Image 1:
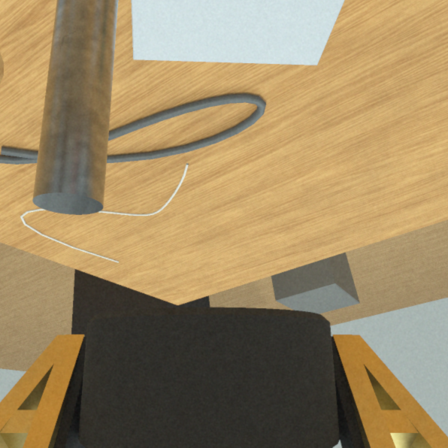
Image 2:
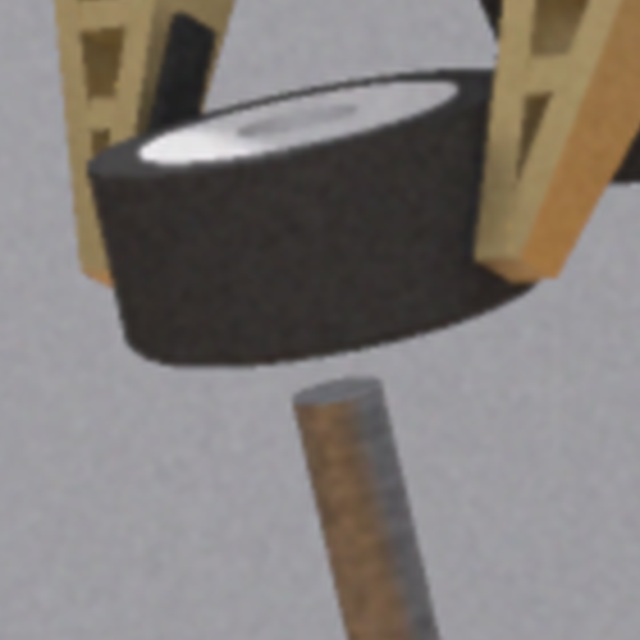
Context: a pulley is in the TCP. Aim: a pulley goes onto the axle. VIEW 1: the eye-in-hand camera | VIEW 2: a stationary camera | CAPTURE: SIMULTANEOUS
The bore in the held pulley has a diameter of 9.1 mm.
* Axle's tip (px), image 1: [68, 204]
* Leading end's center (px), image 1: [208, 318]
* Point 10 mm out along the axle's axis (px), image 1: [59, 297]
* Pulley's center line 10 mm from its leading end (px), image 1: [208, 398]
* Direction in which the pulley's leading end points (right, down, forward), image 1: [0.00, -0.96, 0.29]
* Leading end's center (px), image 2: [339, 307]
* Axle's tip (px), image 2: [336, 390]
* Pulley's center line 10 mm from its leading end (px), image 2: [309, 174]
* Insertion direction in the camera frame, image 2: [0.23, 0.97, 0.03]
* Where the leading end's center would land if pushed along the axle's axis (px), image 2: [373, 455]
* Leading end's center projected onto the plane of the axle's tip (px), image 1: [208, 238]
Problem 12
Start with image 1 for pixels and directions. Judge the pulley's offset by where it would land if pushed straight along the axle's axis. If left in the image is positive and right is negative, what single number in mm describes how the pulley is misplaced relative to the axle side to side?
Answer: -17 mm
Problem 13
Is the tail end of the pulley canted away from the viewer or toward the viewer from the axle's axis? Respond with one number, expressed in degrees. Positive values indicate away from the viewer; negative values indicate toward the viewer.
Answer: 0
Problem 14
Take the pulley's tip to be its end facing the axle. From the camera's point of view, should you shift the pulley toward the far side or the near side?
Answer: The near side
